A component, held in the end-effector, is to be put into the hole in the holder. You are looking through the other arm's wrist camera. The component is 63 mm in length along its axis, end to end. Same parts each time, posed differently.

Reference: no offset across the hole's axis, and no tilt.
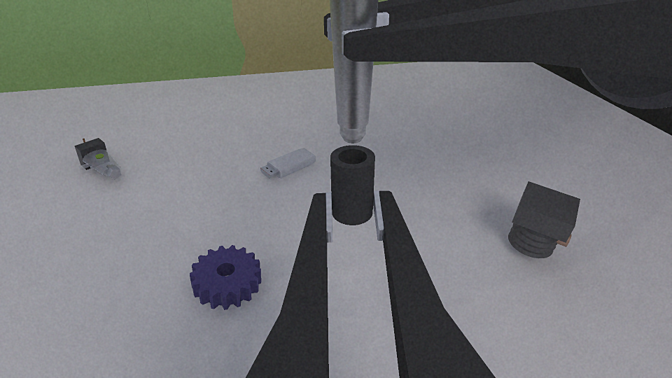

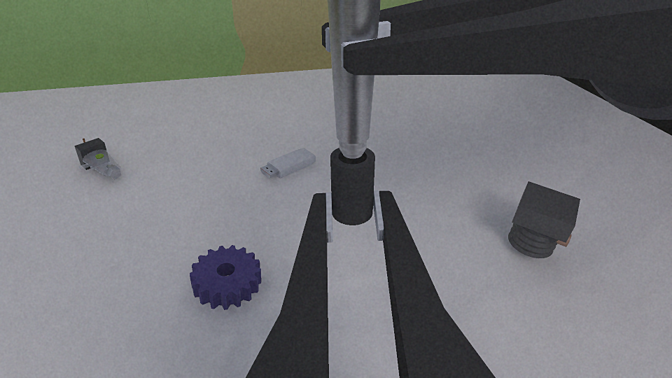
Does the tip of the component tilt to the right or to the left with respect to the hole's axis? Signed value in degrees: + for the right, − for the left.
0
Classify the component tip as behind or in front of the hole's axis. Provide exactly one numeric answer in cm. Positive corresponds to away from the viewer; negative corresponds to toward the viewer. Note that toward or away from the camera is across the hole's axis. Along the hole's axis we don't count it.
-0.9
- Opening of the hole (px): (352, 156)
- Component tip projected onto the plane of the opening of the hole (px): (352, 170)
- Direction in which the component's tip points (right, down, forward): [0.02, 0.81, 0.59]

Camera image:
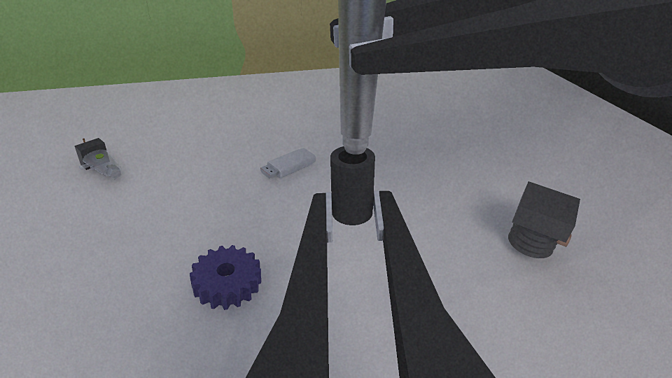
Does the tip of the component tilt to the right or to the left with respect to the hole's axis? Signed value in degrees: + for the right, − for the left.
-2
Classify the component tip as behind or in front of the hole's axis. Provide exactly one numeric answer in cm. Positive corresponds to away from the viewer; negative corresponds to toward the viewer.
-0.1
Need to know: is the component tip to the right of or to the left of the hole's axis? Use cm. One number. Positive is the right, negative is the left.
0.1
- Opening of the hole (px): (352, 156)
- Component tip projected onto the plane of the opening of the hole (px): (355, 158)
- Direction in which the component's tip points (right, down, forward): [-0.01, 0.87, 0.49]

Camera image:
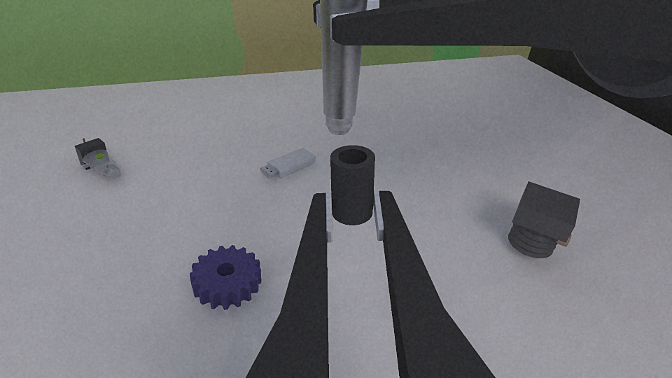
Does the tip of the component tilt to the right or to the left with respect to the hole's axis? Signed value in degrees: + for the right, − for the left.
-3
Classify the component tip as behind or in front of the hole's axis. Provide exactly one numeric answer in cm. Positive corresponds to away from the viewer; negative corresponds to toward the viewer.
-0.2
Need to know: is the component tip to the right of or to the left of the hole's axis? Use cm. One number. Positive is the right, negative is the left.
-0.4
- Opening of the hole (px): (352, 156)
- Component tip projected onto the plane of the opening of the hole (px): (339, 158)
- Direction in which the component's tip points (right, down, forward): [-0.02, 0.83, 0.55]

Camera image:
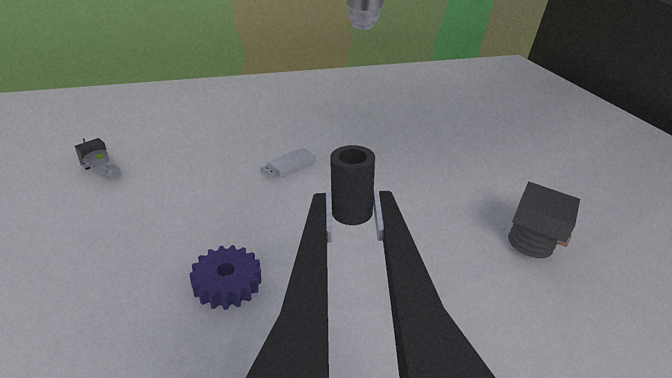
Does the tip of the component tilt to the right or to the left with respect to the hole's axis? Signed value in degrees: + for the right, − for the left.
-4
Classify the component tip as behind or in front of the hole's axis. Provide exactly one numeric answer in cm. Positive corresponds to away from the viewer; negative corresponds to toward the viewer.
0.1
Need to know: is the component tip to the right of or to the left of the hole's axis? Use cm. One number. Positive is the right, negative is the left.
0.2
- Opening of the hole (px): (352, 156)
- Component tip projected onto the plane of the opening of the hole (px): (360, 154)
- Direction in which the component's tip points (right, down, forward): [-0.03, 0.69, 0.73]

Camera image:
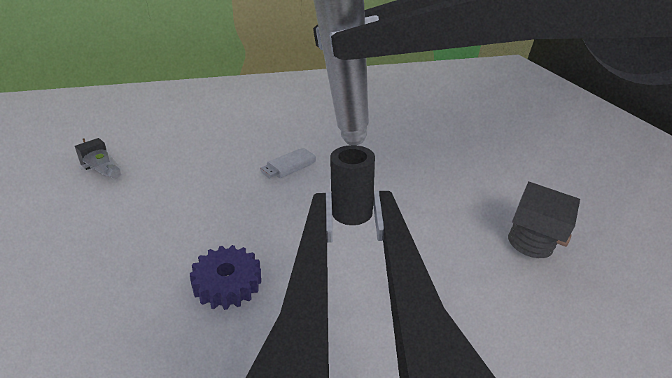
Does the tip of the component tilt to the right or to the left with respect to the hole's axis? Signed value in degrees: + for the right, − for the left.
6
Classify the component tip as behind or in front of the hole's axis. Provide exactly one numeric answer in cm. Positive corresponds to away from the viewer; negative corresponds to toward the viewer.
-0.1
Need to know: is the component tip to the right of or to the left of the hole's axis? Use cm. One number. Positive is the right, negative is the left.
0.1
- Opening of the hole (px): (352, 156)
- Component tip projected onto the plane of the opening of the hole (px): (354, 158)
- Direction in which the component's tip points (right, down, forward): [0.13, 0.78, 0.61]

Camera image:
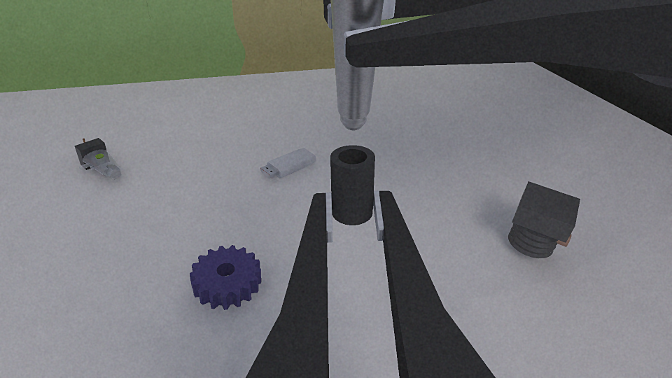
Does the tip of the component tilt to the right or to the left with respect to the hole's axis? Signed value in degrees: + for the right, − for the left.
-1
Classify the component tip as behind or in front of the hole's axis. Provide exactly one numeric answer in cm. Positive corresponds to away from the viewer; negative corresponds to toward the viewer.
0.0
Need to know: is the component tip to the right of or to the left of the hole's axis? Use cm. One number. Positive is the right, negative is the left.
0.0
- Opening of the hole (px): (352, 156)
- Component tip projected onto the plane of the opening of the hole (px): (353, 157)
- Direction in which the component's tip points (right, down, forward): [0.02, 0.63, 0.78]
